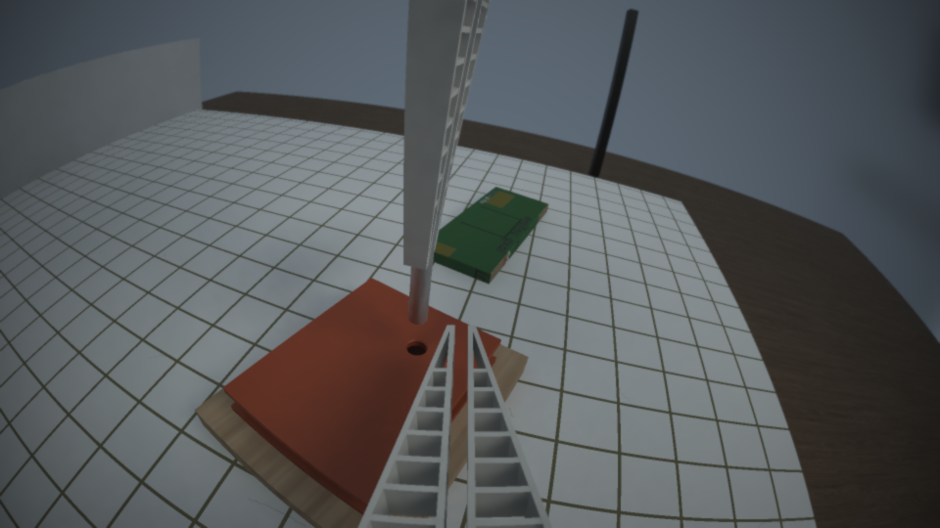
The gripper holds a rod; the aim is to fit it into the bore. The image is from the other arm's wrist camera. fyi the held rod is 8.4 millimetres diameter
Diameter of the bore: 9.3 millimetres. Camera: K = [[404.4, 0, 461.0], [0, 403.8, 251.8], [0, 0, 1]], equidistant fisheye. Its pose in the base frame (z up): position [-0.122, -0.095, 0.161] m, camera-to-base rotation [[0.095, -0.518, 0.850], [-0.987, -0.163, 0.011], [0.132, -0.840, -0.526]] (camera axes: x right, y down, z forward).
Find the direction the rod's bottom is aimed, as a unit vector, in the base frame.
[0.04, 0.00, -1.00]

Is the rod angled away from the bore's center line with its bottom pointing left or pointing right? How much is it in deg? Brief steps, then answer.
Bottom at [417, 317]
20 mm back along its center line: [420, 282]
If it were straight, that would be at [421, 281]
The difference has a component of 0.5 px left
At about 2.48 px/mm, that's 0.5 / 2.48 = 0.2 mm
Its back end leans asin(0.2 / 20) = 1° that way, so its bottom points right
Answer: 1 degree right

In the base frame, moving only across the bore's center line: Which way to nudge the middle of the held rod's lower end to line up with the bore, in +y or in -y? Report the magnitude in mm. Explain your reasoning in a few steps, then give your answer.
Move right ≈ 0.7 mm, along [0.12, -0.99, 0.00]
Move away from the camera ≈ -0.5 mm, along [0.99, 0.12, 0.00]
y: 0.7 × -0.99 + -0.5 × 0.12 = -0.8 mm
Answer: 0.8 mm -y

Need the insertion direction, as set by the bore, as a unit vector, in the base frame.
[0.00, 0.00, -1.00]

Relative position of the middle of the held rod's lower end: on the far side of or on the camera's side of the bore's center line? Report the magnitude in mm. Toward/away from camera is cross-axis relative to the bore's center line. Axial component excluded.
0.5 mm to the far side

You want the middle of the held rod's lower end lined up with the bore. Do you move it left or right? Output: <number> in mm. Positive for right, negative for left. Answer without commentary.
0.7

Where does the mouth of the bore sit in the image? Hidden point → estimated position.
[416, 347]

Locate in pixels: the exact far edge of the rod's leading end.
[418, 311]

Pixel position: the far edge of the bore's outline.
[417, 340]

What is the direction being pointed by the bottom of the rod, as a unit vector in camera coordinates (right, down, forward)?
[-0.12, 0.82, 0.56]

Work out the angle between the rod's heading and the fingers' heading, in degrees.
3

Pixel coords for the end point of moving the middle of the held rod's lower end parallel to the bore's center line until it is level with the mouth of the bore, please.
[415, 346]

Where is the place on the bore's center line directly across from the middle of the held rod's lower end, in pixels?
[419, 318]
